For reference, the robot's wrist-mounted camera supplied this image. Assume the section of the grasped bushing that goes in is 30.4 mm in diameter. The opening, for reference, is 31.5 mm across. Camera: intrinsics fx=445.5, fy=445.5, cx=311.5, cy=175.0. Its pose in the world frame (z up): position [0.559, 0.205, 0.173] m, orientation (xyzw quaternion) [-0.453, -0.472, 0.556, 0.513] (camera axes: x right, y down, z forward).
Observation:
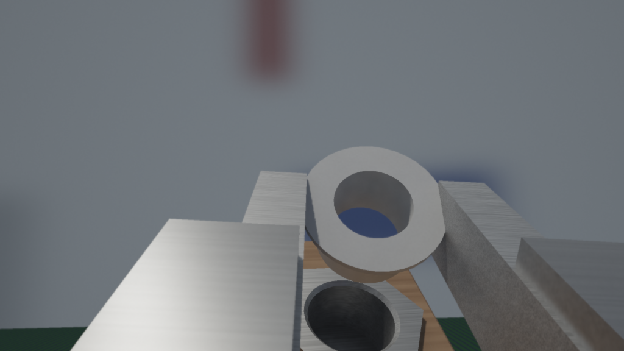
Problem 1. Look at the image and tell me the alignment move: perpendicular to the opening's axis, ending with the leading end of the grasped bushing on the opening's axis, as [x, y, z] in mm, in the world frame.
[-0.7, 2.8, -0.2]
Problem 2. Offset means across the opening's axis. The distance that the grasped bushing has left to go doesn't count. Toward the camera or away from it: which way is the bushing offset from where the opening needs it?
Toward
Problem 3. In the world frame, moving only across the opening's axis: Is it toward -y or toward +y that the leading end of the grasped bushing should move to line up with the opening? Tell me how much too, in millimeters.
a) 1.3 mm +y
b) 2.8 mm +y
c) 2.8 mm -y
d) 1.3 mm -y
b
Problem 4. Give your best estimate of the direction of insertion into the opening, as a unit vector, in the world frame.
[-0.60, -0.20, -0.77]
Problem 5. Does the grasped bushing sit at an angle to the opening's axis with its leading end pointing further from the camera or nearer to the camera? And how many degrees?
24° further
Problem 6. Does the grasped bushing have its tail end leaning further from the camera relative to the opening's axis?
no
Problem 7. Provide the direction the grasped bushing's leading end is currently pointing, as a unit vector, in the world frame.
[-0.88, -0.11, -0.47]
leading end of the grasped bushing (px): (363, 237)
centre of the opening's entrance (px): (352, 314)
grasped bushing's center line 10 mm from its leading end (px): (368, 221)
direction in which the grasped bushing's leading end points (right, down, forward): [-0.05, 0.59, 0.80]
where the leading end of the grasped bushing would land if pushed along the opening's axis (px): (344, 314)
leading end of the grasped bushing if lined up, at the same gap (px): (372, 237)
